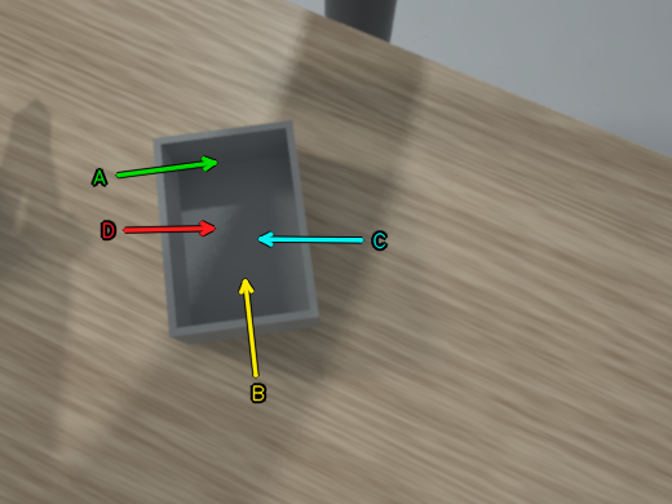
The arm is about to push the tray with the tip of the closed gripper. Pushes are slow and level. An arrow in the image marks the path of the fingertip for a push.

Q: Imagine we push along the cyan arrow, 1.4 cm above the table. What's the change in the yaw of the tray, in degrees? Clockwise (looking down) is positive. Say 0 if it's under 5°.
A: 0

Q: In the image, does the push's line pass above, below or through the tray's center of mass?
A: Through it

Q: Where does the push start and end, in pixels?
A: From [361, 240] to [260, 239]
